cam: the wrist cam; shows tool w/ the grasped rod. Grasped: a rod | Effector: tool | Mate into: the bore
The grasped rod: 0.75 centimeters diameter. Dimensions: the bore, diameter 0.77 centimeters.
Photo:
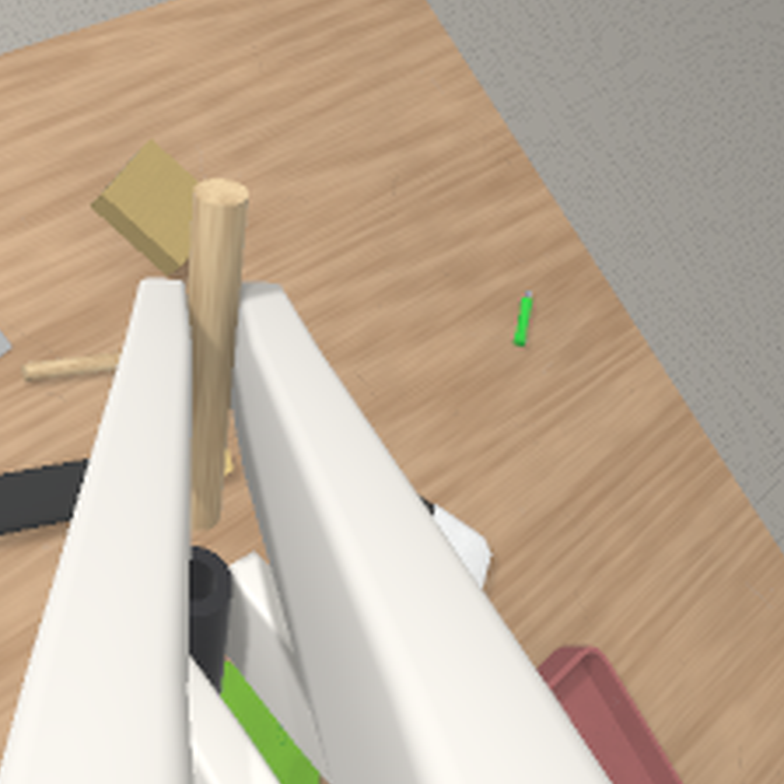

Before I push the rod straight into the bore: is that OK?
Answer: No. Tilt the rod's tail end 3.6° closer to the camera, pivoting on its leading end. Move the rod 5.1 mm closer to the camera. Then push it straight in.
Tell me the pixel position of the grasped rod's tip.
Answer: (197, 512)
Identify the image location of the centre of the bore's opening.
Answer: (191, 579)
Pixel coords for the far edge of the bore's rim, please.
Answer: (193, 559)
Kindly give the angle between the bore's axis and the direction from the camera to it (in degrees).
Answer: 38.1°
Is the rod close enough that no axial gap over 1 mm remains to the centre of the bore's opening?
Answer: No
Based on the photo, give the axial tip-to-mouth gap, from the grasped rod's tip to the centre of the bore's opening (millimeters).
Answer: 9.4 mm
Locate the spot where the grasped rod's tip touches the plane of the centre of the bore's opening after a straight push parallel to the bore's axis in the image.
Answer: (194, 553)
